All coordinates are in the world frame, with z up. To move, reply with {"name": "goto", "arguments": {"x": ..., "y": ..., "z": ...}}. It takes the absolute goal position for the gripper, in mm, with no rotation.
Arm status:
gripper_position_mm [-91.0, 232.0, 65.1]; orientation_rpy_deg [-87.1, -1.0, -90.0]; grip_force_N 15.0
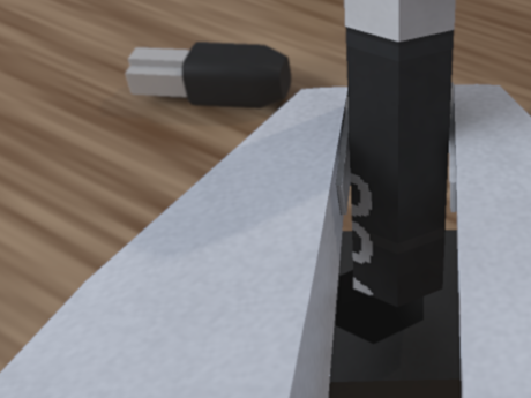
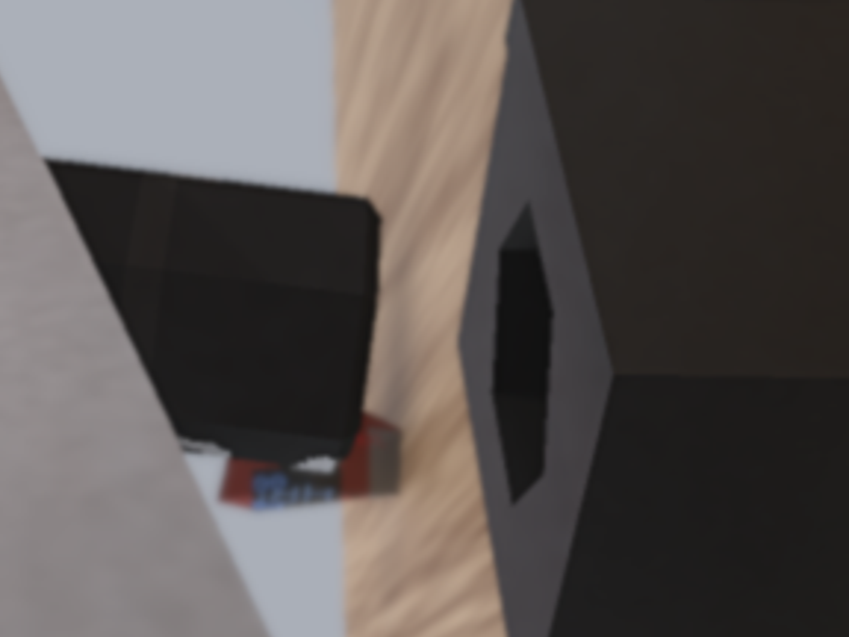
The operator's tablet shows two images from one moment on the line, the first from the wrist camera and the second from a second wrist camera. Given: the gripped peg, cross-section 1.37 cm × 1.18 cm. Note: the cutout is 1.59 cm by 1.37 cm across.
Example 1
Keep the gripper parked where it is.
{"name": "goto", "arguments": {"x": -91.0, "y": 232.0, "z": 65.1}}
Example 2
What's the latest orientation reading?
[-87.1, -1.0, -90.0]
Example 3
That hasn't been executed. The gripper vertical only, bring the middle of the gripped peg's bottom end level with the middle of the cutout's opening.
{"name": "goto", "arguments": {"x": -91.0, "y": 232.0, "z": 56.8}}
